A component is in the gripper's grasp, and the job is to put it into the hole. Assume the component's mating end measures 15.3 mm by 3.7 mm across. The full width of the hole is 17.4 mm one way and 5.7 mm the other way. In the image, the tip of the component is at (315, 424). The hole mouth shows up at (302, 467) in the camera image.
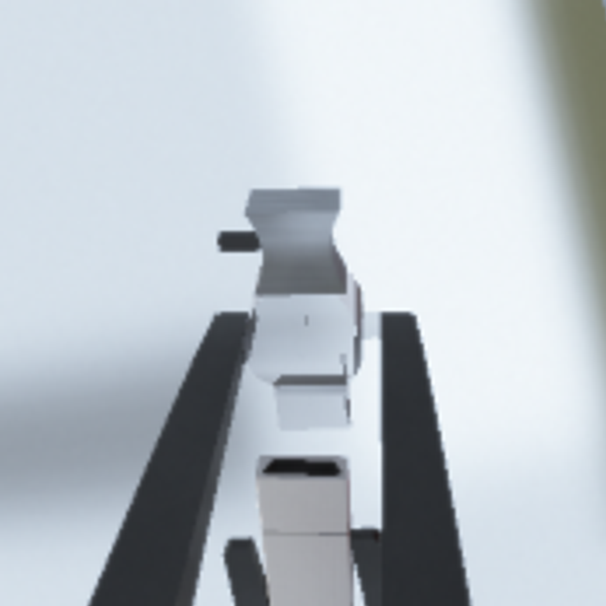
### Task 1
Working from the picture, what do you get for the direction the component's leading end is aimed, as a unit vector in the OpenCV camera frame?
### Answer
[0.04, 0.94, 0.34]

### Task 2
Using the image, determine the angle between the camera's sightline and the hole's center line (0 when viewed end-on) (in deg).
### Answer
51

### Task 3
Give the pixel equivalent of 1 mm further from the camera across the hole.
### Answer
2.8

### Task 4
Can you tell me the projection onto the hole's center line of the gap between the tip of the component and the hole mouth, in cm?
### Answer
1.3

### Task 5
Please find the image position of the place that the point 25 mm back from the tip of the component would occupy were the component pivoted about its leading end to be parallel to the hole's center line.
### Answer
(310, 324)

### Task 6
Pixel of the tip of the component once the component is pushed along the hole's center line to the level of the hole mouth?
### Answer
(318, 472)

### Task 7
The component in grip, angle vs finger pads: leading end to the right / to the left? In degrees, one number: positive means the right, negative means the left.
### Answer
2

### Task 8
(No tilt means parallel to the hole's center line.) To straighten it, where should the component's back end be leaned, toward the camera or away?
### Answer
It should be leaned away from the camera.

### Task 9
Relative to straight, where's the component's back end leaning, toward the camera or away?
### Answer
It's leaning toward the camera.
